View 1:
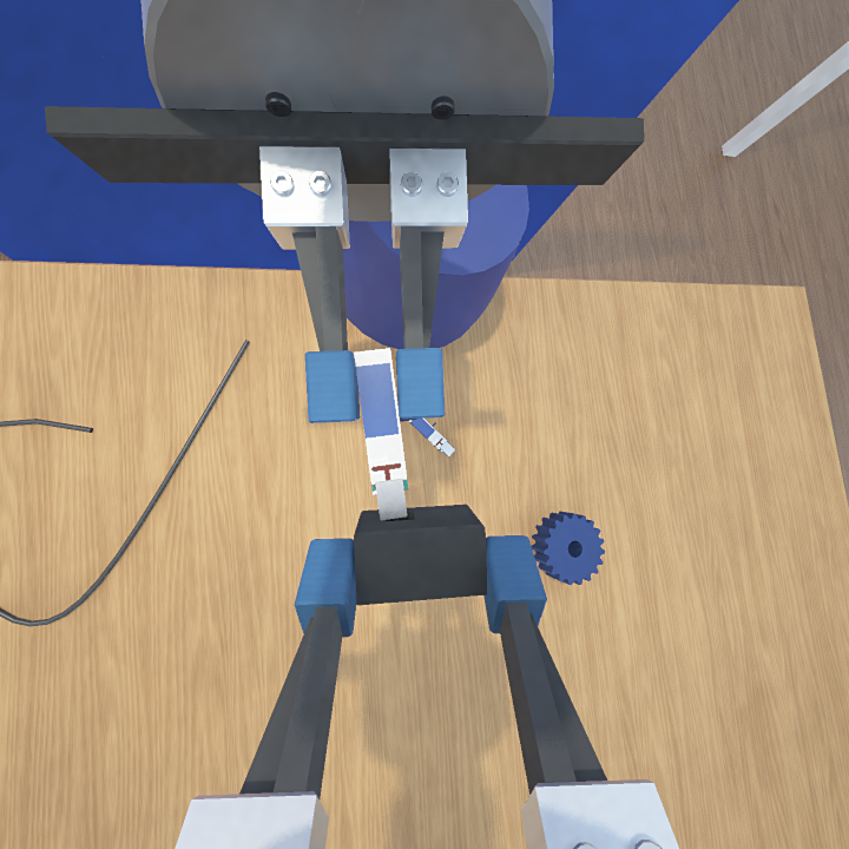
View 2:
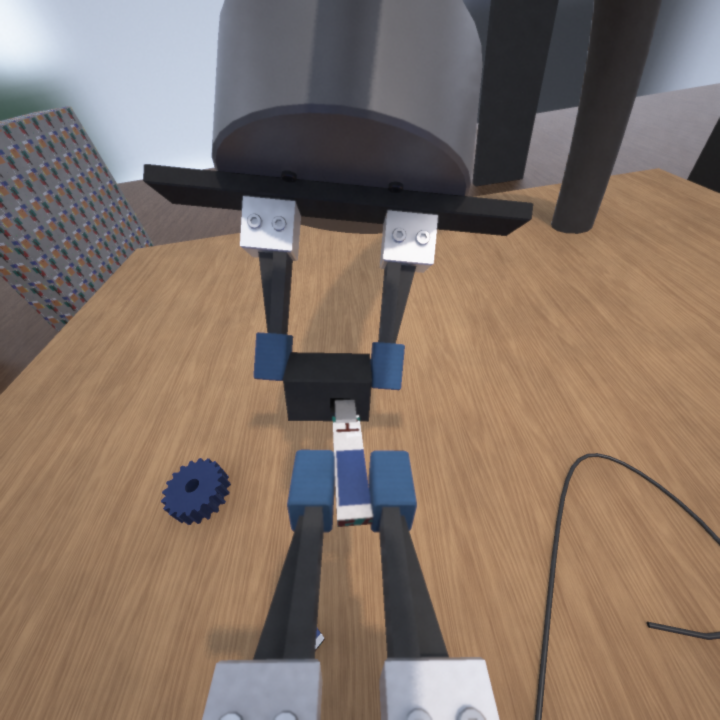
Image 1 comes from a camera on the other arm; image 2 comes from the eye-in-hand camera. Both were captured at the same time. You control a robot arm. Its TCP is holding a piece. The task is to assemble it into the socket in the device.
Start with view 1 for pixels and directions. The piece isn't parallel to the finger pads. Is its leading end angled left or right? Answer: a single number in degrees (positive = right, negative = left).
5

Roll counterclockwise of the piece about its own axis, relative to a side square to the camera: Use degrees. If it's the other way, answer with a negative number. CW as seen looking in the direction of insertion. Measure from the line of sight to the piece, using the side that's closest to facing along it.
-2

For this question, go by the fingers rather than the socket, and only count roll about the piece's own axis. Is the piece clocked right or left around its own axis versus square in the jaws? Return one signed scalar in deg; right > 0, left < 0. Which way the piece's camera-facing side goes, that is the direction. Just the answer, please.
0

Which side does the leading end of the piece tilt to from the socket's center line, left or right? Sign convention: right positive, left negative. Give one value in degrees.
5

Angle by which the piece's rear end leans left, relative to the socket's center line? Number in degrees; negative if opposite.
5

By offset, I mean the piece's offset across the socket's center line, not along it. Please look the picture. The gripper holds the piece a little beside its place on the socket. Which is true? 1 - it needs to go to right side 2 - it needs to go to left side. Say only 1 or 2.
1
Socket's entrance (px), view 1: (400, 516)
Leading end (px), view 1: (393, 515)
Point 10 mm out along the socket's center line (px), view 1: (398, 476)
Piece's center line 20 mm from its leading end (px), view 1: (383, 435)
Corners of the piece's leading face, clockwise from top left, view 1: (381, 513), (406, 509), (407, 516), (380, 520)
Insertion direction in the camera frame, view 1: [0.04, 1.00, 0.05]
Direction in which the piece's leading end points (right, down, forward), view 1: [0.12, 0.99, 0.05]
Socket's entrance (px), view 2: (340, 405)
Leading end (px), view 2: (344, 406)
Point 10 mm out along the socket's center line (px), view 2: (339, 427)
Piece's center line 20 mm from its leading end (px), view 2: (348, 454)
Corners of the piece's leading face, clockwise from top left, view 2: (335, 400), (354, 399), (353, 413), (335, 414)
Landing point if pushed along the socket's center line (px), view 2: (344, 405)
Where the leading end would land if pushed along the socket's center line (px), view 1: (394, 516)

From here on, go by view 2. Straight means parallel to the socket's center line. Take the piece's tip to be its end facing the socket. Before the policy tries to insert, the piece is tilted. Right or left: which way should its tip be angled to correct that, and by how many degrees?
Right, 5 degrees

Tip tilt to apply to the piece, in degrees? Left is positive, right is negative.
-5°
